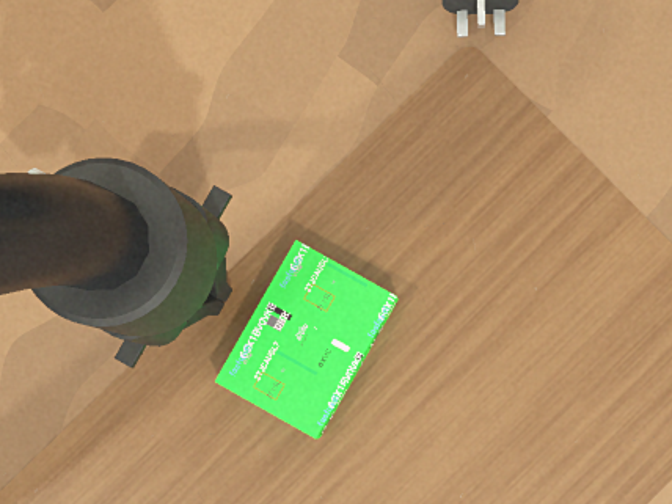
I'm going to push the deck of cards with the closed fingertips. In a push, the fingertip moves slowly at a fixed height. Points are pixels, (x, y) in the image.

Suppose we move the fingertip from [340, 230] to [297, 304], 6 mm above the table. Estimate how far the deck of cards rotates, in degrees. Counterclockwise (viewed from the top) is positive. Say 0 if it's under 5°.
9
